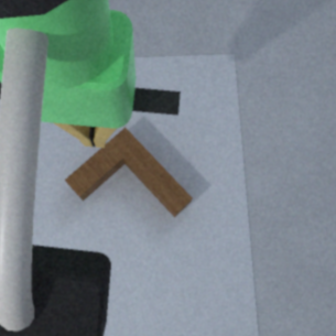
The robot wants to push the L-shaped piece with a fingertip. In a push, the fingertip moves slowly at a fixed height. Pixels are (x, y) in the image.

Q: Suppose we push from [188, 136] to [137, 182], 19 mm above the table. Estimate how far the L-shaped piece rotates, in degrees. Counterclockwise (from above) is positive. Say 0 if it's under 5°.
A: -26
